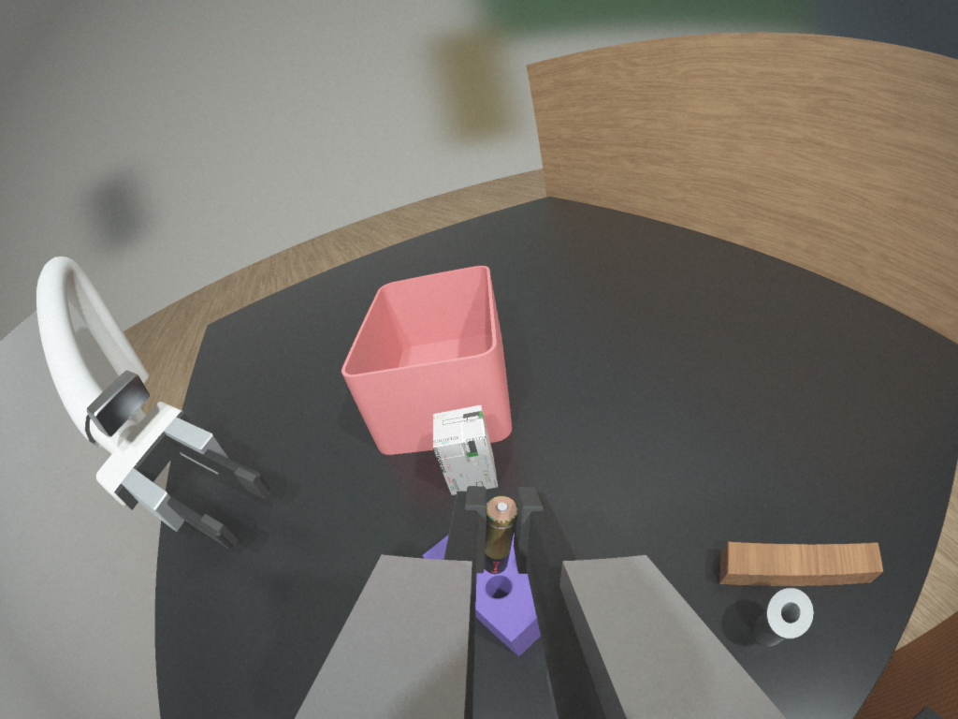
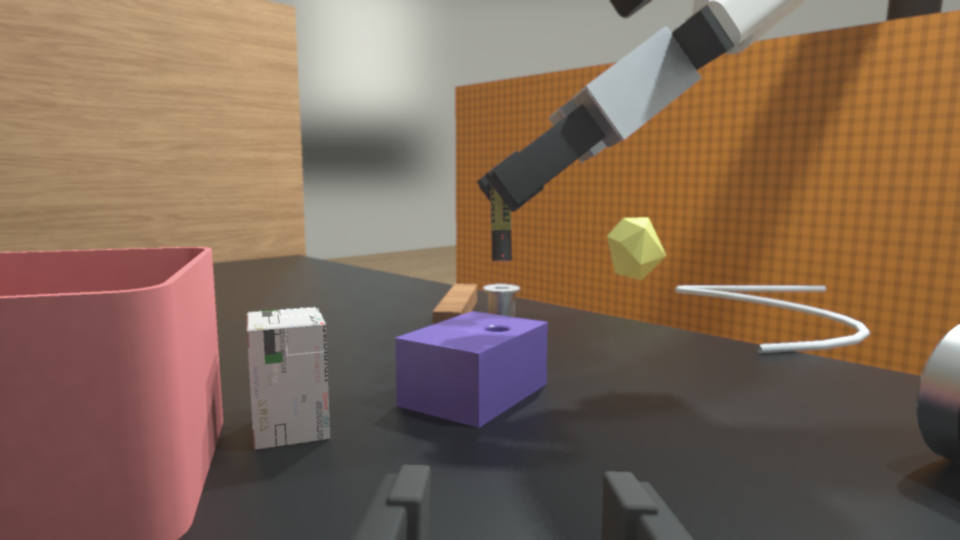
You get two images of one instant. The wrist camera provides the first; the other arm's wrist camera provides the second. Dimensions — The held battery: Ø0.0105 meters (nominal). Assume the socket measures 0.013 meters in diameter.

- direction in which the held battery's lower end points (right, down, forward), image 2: [0.02, 1.00, -0.05]
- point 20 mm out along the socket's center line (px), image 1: (491, 570)
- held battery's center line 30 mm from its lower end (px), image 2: (500, 202)
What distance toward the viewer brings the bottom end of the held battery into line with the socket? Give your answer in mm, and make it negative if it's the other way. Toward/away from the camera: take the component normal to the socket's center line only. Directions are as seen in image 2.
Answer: 4.3
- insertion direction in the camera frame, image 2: [0.00, 0.99, 0.15]
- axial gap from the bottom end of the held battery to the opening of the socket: 34.2 mm
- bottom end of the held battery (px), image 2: (502, 261)
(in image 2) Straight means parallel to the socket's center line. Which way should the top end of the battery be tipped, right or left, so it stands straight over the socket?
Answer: It should be tipped right.
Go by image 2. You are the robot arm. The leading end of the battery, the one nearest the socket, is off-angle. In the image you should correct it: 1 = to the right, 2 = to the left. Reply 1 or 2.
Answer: 2
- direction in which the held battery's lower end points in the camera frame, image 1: [-0.02, 0.80, 0.59]
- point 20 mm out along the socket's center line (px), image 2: (497, 289)
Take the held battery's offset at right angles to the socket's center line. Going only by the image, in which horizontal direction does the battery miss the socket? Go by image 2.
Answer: Rightward
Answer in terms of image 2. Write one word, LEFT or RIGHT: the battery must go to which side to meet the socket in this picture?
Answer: LEFT
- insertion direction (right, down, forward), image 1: [0.18, 0.81, 0.56]
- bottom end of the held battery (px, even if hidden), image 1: (495, 563)
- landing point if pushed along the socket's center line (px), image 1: (505, 592)
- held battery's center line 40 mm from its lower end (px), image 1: (501, 514)
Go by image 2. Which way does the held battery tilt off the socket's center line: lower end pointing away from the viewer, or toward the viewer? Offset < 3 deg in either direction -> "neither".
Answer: toward
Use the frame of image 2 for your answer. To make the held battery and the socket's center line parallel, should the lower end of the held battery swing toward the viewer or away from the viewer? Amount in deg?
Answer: away, 12 deg
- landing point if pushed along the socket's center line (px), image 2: (501, 326)
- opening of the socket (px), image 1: (498, 586)
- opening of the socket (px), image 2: (496, 328)
